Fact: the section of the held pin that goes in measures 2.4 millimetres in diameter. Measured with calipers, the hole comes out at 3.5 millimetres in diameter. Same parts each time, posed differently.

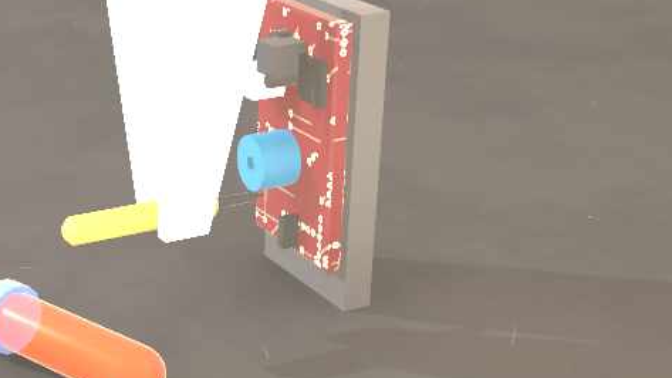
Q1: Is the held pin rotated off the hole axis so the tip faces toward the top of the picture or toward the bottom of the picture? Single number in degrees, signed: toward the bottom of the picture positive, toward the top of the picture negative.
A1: 0
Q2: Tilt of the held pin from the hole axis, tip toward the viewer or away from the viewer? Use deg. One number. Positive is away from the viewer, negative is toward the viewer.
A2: +1
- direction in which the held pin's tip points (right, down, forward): [0.92, -0.21, 0.33]

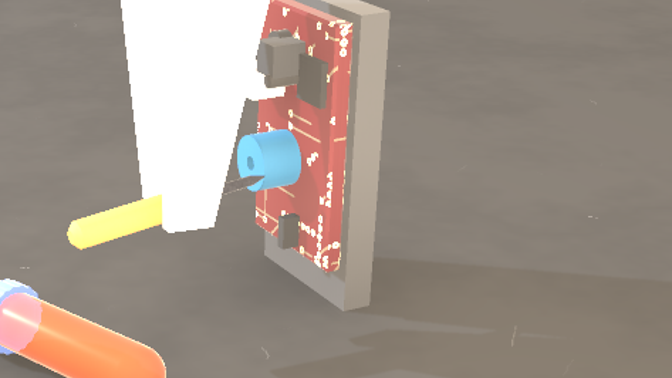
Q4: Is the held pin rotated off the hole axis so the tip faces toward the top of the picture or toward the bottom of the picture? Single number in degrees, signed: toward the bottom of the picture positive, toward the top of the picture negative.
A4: -6
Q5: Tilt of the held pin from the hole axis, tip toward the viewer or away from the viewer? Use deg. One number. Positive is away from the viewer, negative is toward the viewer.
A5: +1
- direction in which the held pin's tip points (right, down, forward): [0.89, -0.31, 0.33]

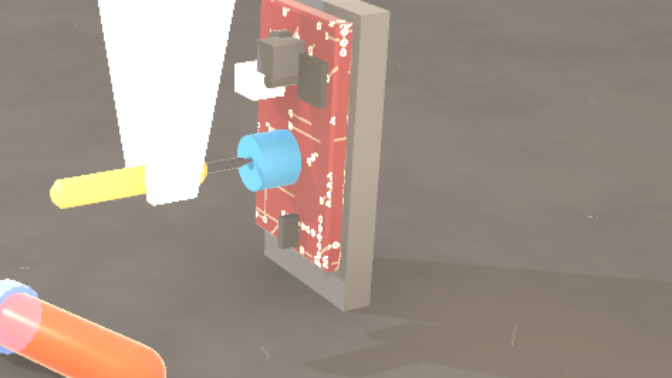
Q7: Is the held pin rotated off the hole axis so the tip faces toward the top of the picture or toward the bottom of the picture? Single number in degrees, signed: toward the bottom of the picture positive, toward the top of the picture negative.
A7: 0
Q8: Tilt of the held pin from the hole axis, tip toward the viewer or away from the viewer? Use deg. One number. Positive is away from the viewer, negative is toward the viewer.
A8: 0
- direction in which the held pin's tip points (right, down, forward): [0.92, -0.21, 0.32]

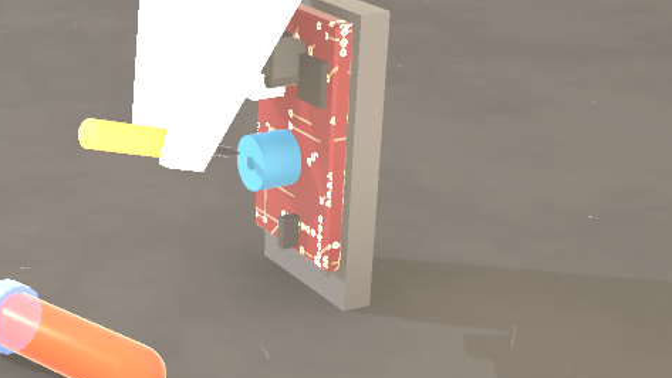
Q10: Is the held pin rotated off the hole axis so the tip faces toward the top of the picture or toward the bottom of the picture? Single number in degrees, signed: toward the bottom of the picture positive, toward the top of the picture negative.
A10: +11
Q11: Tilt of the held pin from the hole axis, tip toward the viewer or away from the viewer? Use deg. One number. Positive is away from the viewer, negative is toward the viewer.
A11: +23
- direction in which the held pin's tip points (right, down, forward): [0.74, -0.02, 0.68]

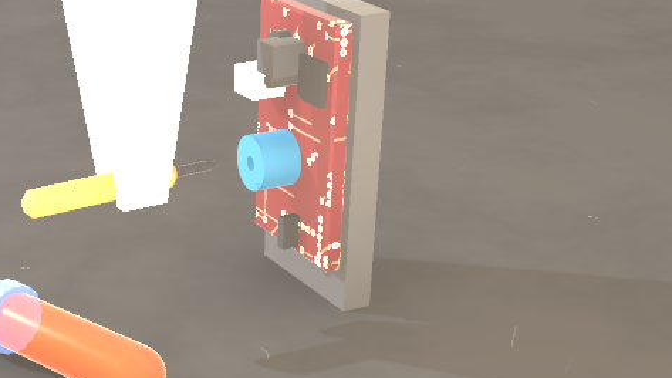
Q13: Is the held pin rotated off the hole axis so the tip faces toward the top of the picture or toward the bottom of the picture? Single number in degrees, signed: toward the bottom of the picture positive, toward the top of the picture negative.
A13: -2
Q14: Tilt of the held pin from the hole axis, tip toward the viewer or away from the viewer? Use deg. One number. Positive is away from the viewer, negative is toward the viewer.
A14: +1
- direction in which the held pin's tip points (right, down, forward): [0.91, -0.24, 0.34]

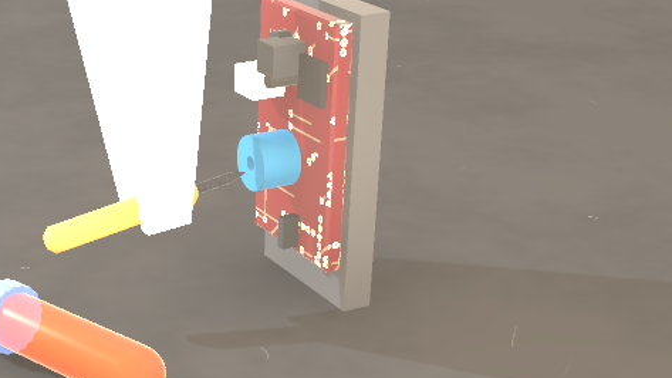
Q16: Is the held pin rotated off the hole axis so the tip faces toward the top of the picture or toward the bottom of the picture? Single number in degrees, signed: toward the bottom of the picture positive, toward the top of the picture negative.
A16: -9
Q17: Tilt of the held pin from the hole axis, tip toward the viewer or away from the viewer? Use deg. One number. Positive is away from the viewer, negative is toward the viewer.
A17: -10
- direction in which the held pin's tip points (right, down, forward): [0.93, -0.34, 0.13]

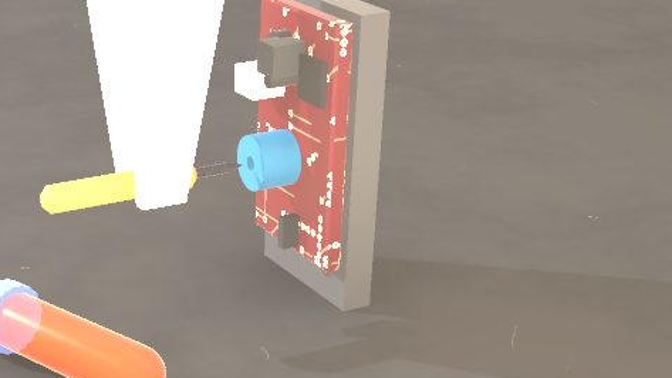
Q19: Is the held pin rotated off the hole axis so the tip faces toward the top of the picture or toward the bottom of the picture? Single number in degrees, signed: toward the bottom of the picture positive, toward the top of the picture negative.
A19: 0
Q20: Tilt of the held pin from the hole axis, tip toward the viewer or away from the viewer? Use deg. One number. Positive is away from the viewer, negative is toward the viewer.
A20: 0
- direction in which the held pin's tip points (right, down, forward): [0.92, -0.21, 0.32]

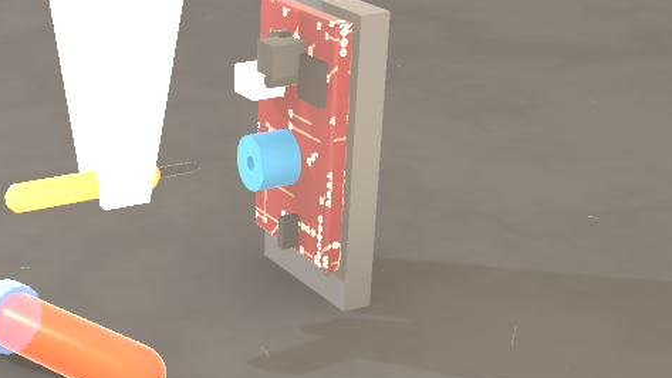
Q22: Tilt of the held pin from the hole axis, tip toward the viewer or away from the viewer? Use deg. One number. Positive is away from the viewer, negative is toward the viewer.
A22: +3
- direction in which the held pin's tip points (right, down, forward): [0.90, -0.21, 0.37]
